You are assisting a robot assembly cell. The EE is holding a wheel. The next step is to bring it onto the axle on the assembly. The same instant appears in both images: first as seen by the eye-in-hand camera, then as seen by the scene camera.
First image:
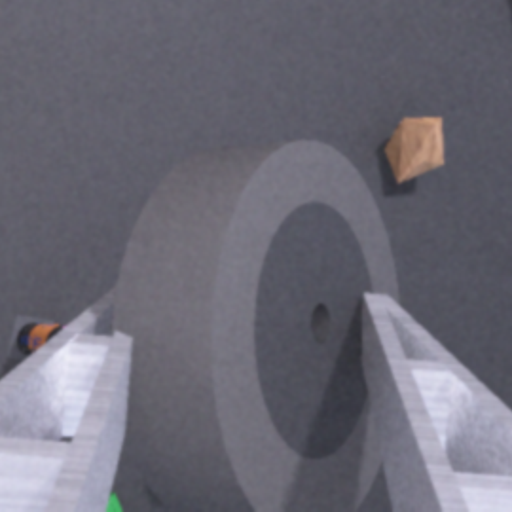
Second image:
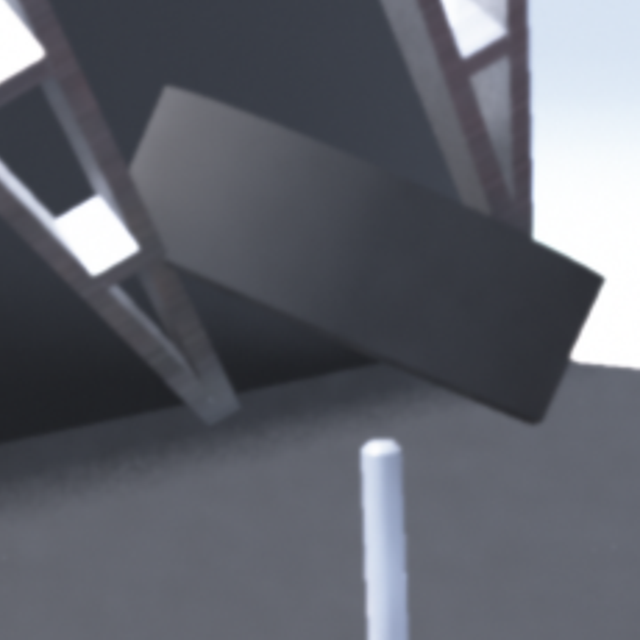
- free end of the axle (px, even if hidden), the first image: (218, 360)
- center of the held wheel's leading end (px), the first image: (225, 319)
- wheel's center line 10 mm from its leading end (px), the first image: (272, 321)
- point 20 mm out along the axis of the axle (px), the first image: (269, 366)
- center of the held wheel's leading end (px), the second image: (318, 331)
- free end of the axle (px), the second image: (381, 442)
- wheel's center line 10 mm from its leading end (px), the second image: (352, 255)
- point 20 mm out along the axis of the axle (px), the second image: (375, 277)
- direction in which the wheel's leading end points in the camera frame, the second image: [-0.40, 0.91, 0.14]
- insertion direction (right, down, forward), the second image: [0.07, 0.97, 0.22]
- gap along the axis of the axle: 13.2 mm
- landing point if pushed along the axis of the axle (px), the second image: (323, 437)
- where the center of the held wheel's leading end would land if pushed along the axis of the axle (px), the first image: (194, 318)

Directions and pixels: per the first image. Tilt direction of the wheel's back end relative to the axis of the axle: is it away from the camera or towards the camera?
away

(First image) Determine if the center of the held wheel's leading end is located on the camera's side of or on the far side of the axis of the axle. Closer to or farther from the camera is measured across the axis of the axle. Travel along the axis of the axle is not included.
camera's side
